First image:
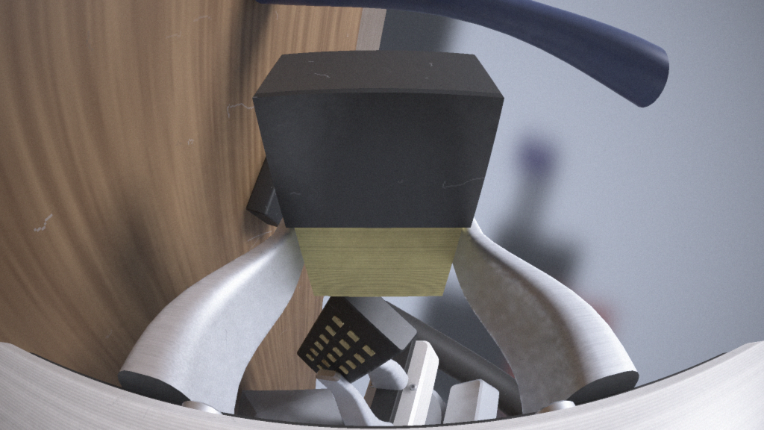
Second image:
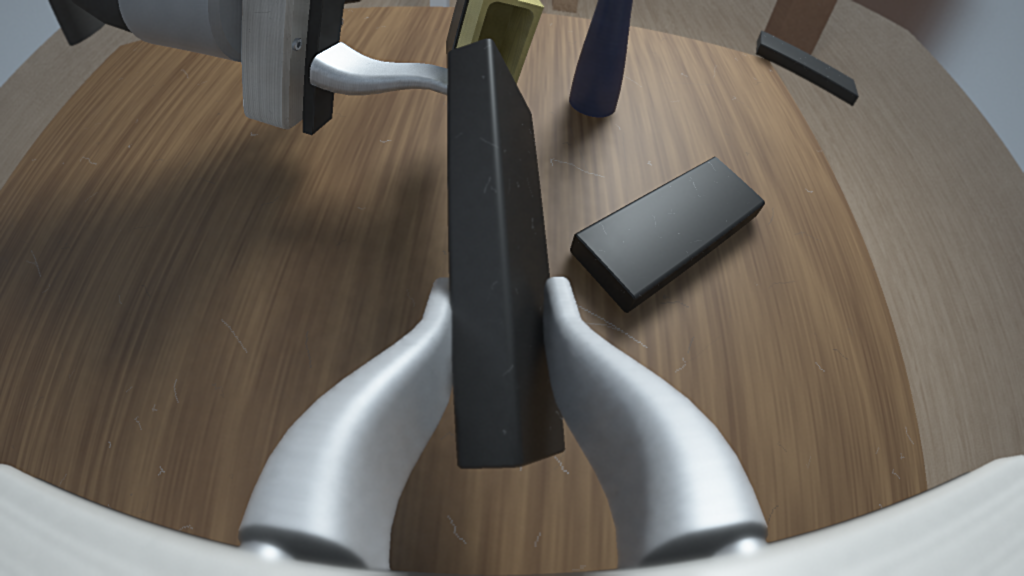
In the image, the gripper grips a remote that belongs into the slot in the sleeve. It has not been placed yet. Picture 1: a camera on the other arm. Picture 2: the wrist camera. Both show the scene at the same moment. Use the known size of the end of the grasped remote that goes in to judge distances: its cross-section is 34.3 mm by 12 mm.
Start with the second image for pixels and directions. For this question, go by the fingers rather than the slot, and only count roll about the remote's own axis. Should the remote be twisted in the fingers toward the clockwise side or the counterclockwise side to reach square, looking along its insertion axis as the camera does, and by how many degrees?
the clockwise side, 20 degrees
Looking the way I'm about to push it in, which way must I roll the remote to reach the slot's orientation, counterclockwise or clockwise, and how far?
Clockwise, 38°.
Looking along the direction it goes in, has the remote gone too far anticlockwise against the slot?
Yes
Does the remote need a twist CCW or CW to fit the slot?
It needs a 38° twist CW.
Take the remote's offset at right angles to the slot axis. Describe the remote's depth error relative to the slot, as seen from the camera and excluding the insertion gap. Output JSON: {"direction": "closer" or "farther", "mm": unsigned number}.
{"direction": "closer", "mm": 1.2}
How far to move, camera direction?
1.2 mm away from the camera.
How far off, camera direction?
1.2 mm too close to the camera.
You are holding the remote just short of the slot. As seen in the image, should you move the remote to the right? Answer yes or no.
Yes
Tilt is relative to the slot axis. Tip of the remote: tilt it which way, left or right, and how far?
7° to the left
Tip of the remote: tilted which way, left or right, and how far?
7° to the right
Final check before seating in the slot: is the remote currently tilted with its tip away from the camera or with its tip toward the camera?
It is tilted with its tip 20° toward the camera.
